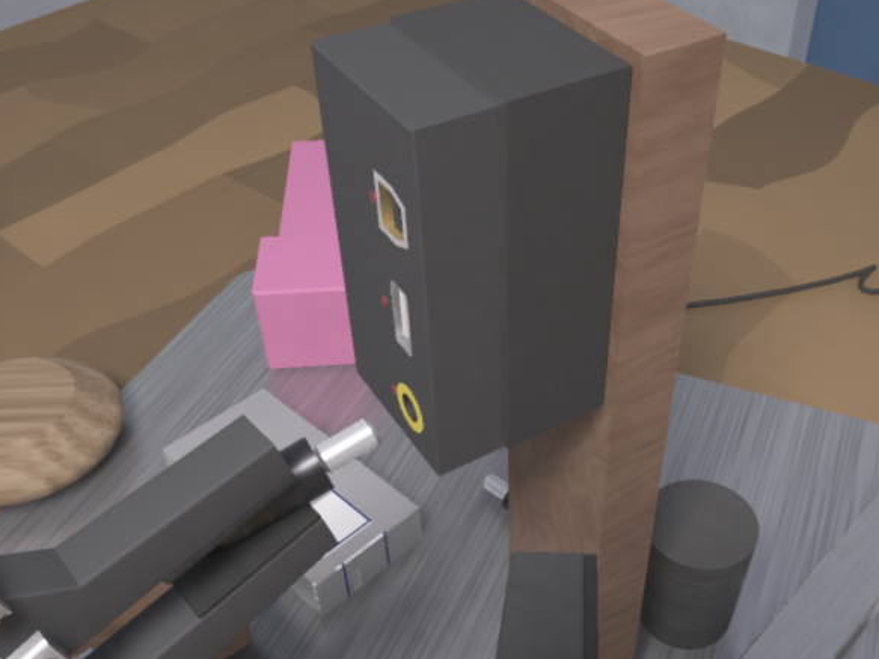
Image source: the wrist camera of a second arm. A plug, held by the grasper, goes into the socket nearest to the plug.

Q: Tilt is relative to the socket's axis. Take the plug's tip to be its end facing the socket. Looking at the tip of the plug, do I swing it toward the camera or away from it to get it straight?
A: Away

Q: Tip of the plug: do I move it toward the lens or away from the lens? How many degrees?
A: Away from the lens, 12.1°

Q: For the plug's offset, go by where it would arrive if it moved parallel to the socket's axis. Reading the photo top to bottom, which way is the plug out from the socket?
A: Toward the bottom

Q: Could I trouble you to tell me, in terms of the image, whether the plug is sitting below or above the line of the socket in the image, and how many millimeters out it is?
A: Below, 1.2 mm

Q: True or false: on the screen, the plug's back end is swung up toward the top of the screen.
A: False

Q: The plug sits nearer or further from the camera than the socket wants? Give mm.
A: Nearer, 3.6 mm.

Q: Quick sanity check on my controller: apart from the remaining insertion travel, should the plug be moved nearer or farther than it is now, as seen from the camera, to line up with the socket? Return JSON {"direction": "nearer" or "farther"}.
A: {"direction": "farther"}
